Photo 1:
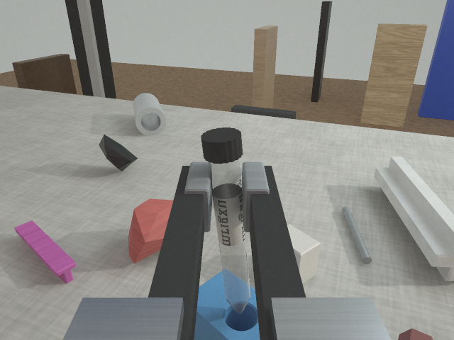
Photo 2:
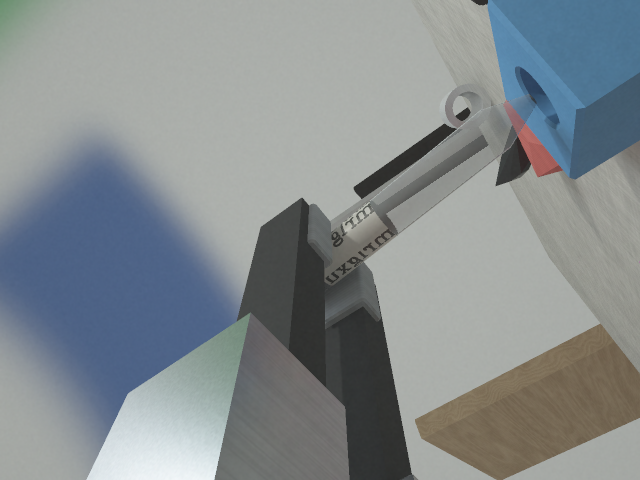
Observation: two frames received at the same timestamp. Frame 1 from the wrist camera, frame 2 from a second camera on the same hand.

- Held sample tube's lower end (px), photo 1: x=239, y=311
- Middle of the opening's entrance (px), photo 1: x=240, y=315
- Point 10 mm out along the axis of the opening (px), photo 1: x=241, y=298
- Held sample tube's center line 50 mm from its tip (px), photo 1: x=229, y=215
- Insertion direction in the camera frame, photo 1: [0.00, 0.89, 0.45]
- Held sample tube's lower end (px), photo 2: x=532, y=98
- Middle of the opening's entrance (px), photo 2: x=536, y=98
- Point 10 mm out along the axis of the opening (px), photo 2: x=493, y=127
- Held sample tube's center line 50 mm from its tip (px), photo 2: x=352, y=242
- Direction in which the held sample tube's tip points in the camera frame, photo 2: [0.74, -0.61, -0.30]
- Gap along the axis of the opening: 0 mm
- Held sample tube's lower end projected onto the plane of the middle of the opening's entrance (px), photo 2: x=534, y=98
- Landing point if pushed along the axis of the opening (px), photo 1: x=239, y=311
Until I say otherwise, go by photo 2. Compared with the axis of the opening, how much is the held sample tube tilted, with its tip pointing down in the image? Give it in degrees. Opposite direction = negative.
-5
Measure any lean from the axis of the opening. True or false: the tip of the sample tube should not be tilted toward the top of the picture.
True
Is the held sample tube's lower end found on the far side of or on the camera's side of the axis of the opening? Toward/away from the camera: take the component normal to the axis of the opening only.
Far side
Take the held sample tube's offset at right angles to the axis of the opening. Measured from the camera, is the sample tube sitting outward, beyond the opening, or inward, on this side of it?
Outward
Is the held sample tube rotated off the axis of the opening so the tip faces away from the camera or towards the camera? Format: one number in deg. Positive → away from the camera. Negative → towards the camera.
-2
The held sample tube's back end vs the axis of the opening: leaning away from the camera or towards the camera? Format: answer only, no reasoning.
Away
